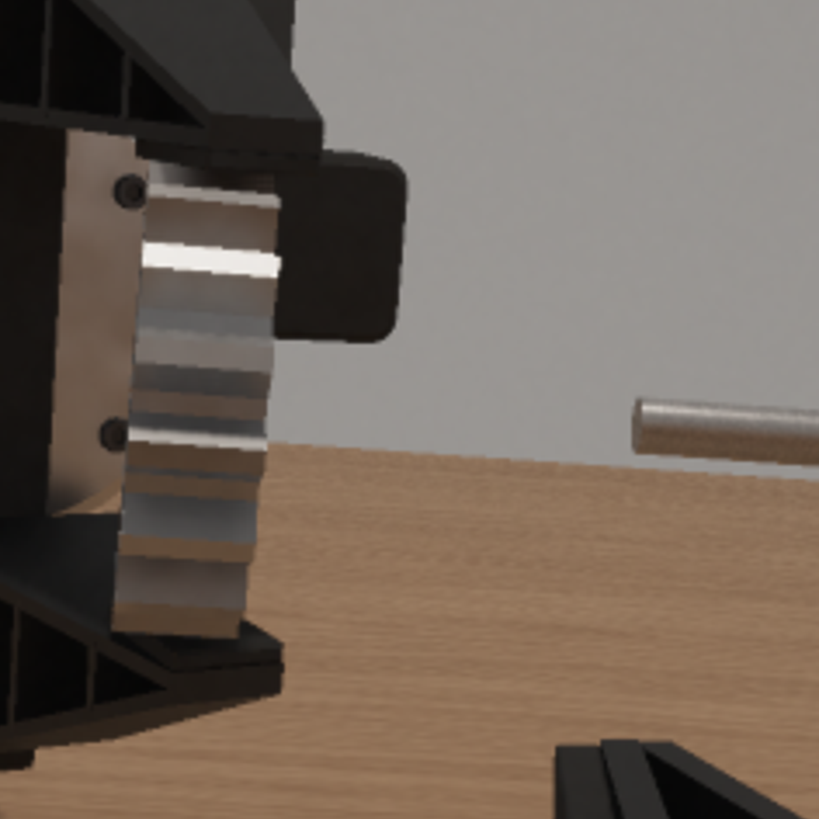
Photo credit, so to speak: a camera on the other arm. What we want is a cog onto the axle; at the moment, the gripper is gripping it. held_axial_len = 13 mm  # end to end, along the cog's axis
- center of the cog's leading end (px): (252, 404)
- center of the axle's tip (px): (636, 425)
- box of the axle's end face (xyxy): [631, 396, 642, 453]
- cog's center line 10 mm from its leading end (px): (157, 397)
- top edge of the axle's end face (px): (638, 396)
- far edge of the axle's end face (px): (631, 424)
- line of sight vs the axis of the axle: 79.5 deg
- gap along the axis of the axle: 44.1 mm
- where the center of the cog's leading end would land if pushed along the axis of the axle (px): (665, 434)
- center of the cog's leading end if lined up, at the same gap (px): (255, 397)

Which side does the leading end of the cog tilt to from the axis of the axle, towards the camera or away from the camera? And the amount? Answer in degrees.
away, 5.0 deg

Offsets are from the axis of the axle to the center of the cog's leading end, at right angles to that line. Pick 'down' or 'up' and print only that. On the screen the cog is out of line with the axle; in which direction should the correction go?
up

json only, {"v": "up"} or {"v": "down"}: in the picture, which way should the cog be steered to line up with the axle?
{"v": "up"}

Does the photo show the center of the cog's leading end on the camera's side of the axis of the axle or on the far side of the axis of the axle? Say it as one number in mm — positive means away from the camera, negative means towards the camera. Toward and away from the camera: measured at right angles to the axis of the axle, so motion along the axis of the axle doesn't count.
-16.9

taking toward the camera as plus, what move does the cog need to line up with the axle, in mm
-16.9 mm
